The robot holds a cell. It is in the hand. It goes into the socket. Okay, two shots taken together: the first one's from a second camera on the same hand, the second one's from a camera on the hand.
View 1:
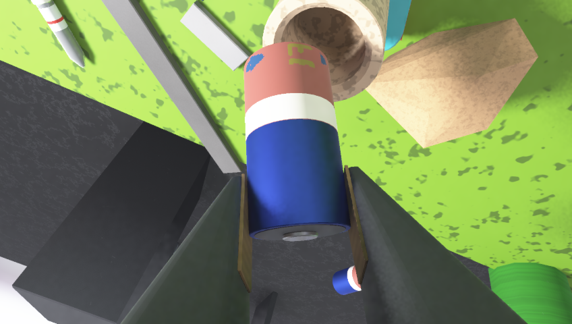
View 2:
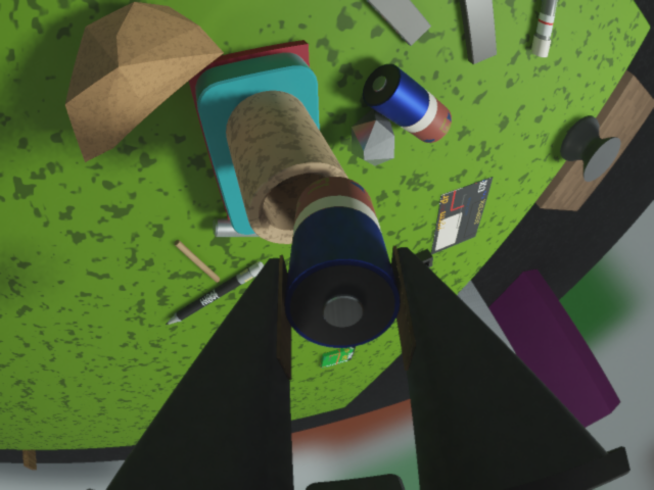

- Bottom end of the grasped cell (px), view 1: (286, 69)
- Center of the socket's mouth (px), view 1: (320, 53)
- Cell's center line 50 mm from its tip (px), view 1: (299, 233)
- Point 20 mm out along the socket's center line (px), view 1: (308, 90)
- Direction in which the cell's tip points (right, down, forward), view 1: [-0.07, -0.93, 0.35]
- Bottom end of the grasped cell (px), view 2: (334, 212)
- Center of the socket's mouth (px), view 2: (301, 207)
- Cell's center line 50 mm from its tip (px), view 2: (342, 309)
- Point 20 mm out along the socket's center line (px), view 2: (320, 250)
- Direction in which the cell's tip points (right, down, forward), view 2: [-0.02, -0.50, 0.87]
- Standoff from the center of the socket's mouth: 8 mm
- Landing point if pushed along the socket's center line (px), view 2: (326, 196)
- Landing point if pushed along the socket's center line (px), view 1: (292, 56)

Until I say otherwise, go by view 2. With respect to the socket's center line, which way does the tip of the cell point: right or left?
Right

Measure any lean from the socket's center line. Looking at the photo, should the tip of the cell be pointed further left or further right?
It should be pointed further left.

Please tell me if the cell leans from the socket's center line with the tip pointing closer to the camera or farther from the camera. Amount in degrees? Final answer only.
Farther, 26°

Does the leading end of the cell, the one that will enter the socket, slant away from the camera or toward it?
away

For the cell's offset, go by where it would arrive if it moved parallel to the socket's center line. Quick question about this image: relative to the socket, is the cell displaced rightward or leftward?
It's displaced rightward.

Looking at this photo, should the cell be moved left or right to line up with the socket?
It should be moved left.
